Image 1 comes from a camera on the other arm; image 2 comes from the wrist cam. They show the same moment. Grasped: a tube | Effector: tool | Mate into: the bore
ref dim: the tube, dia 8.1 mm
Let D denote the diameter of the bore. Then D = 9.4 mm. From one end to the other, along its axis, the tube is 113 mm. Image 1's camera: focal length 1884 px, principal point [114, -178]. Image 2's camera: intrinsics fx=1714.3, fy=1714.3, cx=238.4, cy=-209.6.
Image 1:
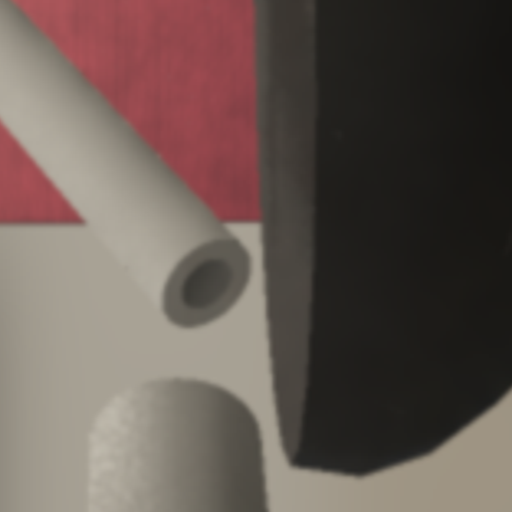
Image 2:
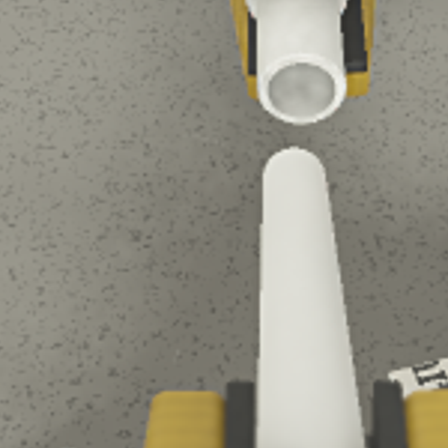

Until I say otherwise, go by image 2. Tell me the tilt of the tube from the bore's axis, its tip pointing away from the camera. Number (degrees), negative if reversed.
29

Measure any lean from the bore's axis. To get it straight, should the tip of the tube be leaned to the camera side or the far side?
Lean it 29° to the camera side.

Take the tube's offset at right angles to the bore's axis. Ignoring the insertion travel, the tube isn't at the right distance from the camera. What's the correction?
Bring it closer to the camera.

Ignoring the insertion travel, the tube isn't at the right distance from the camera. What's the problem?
It's too far from the camera.

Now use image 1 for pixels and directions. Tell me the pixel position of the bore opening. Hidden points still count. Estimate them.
[175, 439]

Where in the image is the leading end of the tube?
[207, 283]

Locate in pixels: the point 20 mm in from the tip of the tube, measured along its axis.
[86, 148]

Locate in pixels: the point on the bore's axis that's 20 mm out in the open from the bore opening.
[168, 255]

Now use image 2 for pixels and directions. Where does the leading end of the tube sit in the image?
[294, 179]

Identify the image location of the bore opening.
[301, 90]

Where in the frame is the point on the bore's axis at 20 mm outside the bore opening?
[306, 189]

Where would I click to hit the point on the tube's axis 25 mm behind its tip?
[297, 226]

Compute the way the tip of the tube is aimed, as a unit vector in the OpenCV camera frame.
[0.02, 0.01, 1.00]

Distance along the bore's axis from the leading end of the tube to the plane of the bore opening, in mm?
14.8 mm

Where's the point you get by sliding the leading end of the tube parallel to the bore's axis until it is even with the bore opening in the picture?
[291, 107]

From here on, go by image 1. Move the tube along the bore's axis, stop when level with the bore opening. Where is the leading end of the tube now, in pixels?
[216, 423]

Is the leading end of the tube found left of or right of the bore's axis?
Right

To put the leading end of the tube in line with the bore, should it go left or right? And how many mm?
2.9 mm left

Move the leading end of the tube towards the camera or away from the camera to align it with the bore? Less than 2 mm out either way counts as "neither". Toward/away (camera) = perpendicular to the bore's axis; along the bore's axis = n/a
neither
